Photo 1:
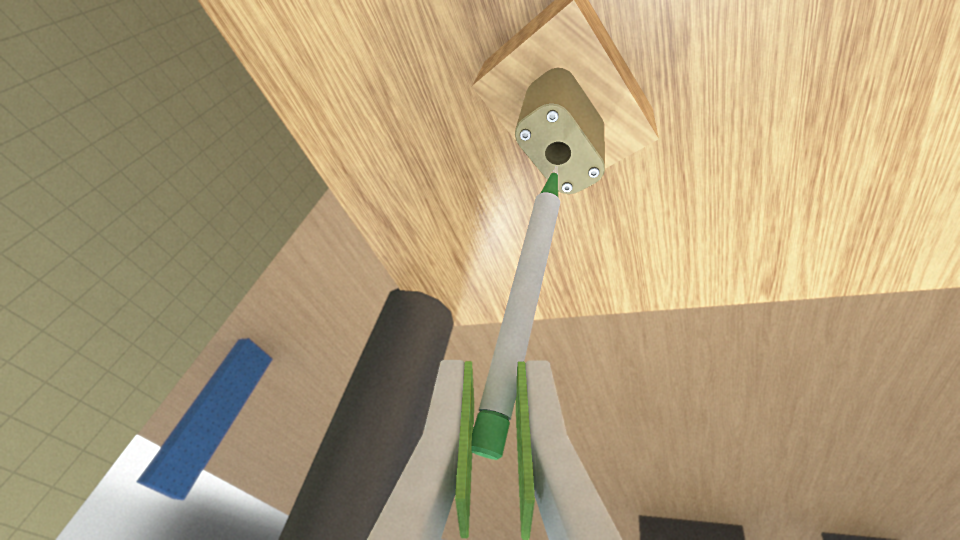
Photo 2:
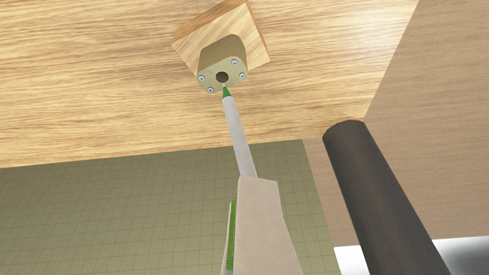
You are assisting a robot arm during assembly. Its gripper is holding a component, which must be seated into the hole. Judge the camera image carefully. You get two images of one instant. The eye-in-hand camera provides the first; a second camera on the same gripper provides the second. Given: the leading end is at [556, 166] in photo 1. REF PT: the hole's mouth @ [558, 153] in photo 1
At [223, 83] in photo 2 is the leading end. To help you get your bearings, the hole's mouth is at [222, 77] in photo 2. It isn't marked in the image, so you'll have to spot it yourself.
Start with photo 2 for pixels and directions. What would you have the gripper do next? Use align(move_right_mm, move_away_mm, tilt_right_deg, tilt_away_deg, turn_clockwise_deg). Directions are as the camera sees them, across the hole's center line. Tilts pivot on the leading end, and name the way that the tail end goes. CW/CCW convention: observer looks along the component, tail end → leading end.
align(-1.2, -0.2, -12, -7, 0)
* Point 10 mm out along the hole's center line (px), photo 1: [556, 166]
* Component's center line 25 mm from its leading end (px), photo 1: [544, 215]
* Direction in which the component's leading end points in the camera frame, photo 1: [0.27, -0.83, 0.49]
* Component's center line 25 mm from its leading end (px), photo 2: [230, 108]
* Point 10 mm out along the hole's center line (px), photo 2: [221, 84]
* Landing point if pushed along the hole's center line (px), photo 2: [223, 77]
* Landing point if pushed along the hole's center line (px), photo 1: [557, 156]
